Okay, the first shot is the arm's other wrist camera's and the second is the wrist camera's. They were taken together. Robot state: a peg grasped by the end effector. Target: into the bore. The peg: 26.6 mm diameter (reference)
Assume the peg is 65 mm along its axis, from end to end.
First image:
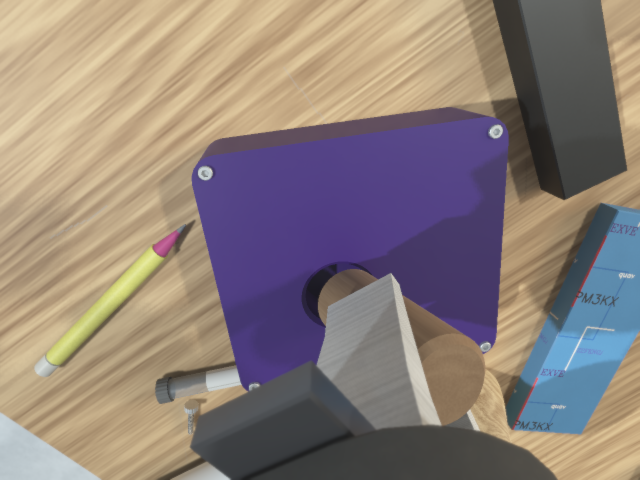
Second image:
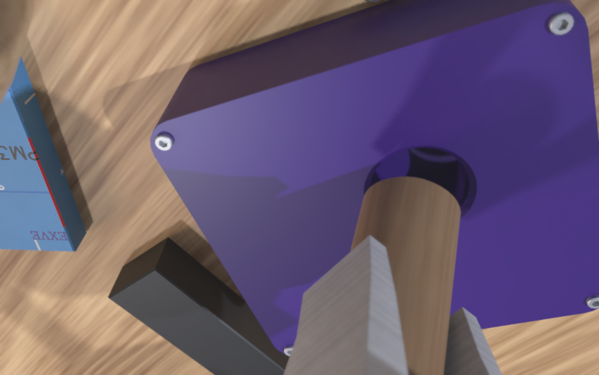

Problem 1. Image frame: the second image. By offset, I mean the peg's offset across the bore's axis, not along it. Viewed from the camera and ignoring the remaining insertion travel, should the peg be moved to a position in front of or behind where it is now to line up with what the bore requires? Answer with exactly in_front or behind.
in_front
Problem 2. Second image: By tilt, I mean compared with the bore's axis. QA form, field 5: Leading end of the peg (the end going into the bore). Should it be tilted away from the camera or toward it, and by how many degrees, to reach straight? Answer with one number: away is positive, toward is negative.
11°
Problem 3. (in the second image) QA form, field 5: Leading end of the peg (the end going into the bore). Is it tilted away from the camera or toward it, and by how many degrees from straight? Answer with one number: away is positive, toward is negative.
-11°
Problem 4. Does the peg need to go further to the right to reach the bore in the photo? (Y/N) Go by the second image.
Y
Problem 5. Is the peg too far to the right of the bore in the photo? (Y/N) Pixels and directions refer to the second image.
N
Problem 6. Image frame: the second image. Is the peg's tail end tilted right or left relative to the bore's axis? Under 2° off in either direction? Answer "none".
left
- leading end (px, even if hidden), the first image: [348, 300]
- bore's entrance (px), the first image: [340, 296]
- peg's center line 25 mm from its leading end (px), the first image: [376, 324]
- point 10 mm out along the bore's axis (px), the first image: [344, 309]
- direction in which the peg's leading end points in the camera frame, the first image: [-0.33, -0.20, 0.92]
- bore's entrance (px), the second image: [419, 192]
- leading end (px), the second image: [411, 203]
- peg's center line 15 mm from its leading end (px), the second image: [403, 247]
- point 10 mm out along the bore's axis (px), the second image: [422, 215]
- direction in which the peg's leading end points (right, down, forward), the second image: [0.26, -0.75, 0.61]
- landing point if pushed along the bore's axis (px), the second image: [410, 194]
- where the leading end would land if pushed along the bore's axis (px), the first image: [346, 294]
